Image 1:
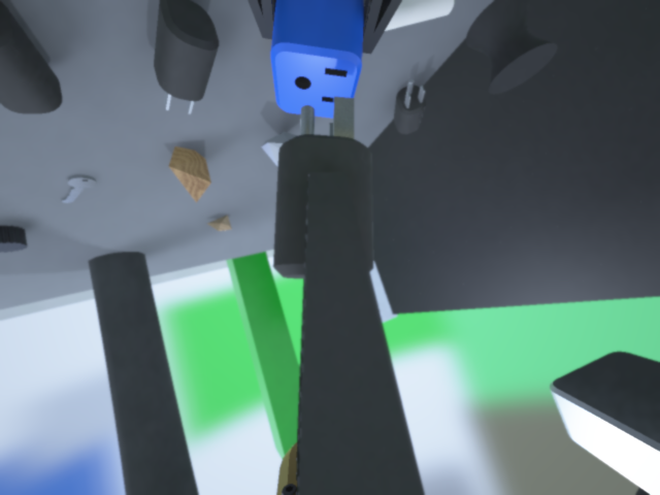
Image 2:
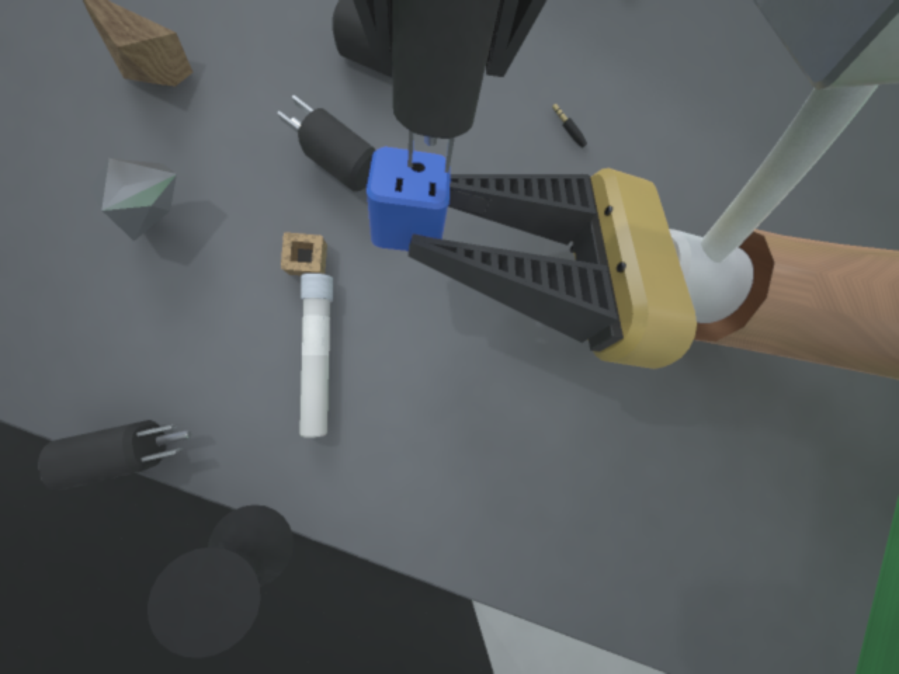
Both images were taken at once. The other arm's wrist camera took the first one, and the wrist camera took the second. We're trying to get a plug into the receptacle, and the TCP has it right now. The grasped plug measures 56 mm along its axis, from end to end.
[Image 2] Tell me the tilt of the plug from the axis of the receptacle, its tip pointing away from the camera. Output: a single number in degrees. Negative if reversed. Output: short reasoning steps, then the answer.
Tip at [429, 154]
30 mm back along its center line: [439, 60]
If it were straight, that would be at [439, 58]
The difference has a component of 2.5 px toward the camera
At about 2.01 px/mm, that's 2.5 / 2.01 = 1.2 mm
Its rear end leans asin(1.2 / 30) = 2° that way, so its tip points away from the camera
So: 2
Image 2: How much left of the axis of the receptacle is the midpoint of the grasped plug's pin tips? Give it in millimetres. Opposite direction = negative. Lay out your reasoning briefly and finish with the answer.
Tip at [429, 154], receptacle at [416, 177]
Gap along the axis ≈ 12.8 mm
Pushed straight in, it lands at [426, 183]
Its miss has a component of 10.2 px right
Scale that way ≈ 2.61 px/mm
Offset = 10.2 / 2.61 = 3.9 mm
So: -3.9
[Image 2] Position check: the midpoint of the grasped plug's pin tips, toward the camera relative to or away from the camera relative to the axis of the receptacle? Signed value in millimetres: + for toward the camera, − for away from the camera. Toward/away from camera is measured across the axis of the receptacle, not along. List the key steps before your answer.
Image 2: tip at [429, 154], receptacle at [416, 177]
Image 1: tip at [325, 110], receptacle at [319, 85]
Let g be the gap along the axis, d the offset away from image 2's camera, and s the offset to the right in image 2
s ≈ 3.9 mm
In image 2 it looks 8.1 mm out along the axis: 0.76 g + 0.65 d - 0.01 s = 8.1
In image 1 it looks 2.6 mm across the axis (right is positive): -1.0 d + 0.01 s = 2.6
Solving: g = 12.9 mm, d = -2.6 mm
So: 2.6
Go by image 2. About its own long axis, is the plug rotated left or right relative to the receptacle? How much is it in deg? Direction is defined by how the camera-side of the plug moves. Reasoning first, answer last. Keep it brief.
Across its tip, its midline runs from [409, 151] to [449, 157]
Matched to the receptacle, that would run from [409, 151] to [449, 157]
So it's rolled about 0°
So: 0°
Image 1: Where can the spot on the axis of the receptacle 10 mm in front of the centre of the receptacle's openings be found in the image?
[317, 110]
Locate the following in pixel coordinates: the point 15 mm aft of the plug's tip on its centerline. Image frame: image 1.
[324, 151]
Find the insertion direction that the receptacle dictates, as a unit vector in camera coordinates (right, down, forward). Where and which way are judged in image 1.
[0.05, -0.98, 0.18]
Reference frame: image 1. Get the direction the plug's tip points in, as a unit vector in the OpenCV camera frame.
[0.01, -0.98, 0.18]
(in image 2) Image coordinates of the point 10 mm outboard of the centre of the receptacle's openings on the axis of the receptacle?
[418, 154]
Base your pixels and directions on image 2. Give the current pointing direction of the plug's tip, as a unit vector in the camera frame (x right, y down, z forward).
[-0.14, 0.39, 0.91]
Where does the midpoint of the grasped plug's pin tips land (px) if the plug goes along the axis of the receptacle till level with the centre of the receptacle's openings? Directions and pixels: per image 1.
[327, 77]
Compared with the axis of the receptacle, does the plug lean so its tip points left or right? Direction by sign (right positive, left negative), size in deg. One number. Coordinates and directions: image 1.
-2
